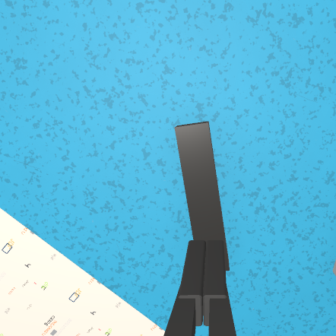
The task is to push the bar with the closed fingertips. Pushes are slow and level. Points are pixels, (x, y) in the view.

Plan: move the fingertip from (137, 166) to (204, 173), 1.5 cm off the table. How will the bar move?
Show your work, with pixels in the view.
In the view, it goes mostly right.
The center of mass is at (203, 199).
The push's line passes above the center of mass.
Pushing right, above the center of mass, turns it clockwise.
Answer: It slides, and turns clockwise by about 20° (seen from above).
